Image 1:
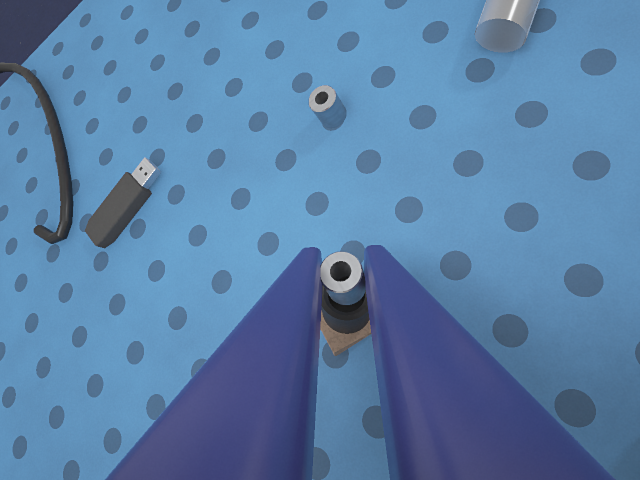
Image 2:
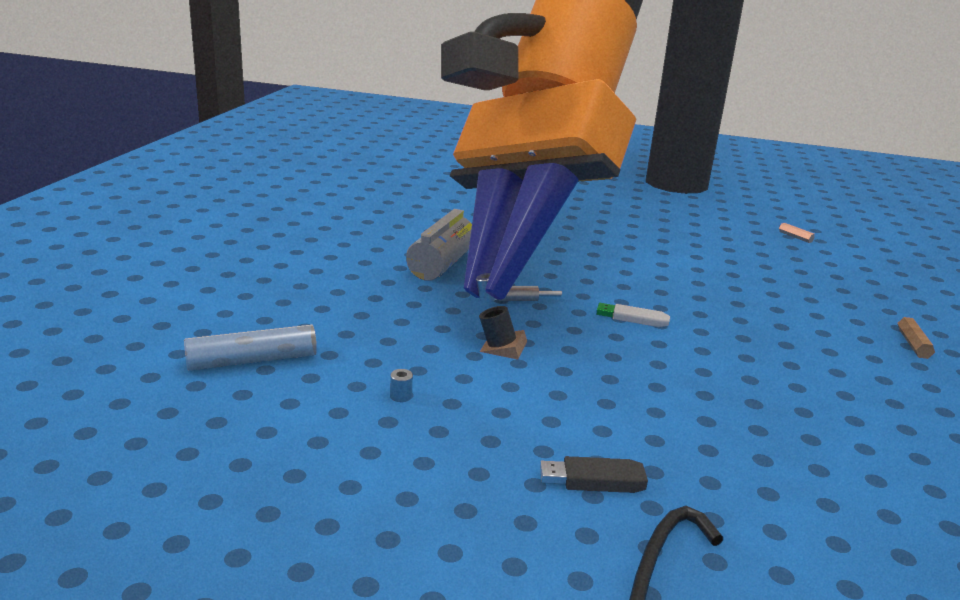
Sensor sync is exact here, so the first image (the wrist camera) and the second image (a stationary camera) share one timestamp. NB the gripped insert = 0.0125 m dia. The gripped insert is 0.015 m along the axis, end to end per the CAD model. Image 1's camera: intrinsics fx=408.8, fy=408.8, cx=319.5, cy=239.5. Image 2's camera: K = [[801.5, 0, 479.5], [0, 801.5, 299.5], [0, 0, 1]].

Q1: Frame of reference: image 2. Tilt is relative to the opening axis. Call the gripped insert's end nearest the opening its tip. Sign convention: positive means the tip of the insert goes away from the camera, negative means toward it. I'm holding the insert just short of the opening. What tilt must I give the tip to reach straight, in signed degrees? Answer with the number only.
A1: -3

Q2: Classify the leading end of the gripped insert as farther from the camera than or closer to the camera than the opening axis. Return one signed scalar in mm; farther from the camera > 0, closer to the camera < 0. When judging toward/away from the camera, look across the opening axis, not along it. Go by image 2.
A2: 0.5

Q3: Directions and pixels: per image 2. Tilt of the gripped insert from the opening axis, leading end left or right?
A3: left

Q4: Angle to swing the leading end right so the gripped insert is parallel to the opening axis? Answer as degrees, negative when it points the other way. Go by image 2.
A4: 6

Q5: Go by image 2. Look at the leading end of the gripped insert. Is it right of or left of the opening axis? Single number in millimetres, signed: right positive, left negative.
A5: 0.5
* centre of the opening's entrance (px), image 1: (346,292)
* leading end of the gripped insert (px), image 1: (346,285)
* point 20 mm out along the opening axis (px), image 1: (345,271)
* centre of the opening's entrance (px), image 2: (493,312)
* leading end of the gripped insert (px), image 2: (489,297)
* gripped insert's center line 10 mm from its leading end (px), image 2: (487,283)
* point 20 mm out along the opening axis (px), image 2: (484,283)
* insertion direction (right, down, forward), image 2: [0.28, 0.90, 0.33]
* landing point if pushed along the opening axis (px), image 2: (494,311)
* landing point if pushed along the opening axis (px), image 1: (346,294)
